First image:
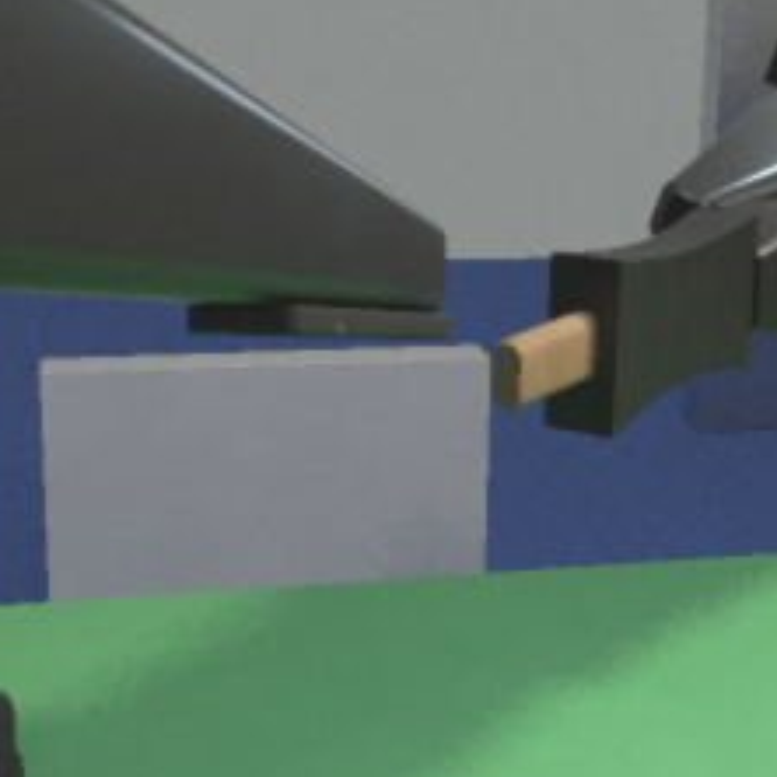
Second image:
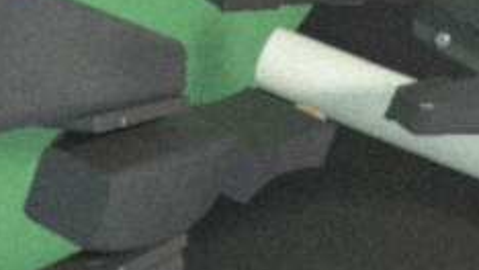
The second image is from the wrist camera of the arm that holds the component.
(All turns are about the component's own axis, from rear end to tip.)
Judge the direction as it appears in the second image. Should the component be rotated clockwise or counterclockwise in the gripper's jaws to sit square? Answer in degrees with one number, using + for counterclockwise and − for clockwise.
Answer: 19
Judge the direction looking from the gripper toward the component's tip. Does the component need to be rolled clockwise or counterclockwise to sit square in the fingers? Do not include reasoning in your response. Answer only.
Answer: counterclockwise
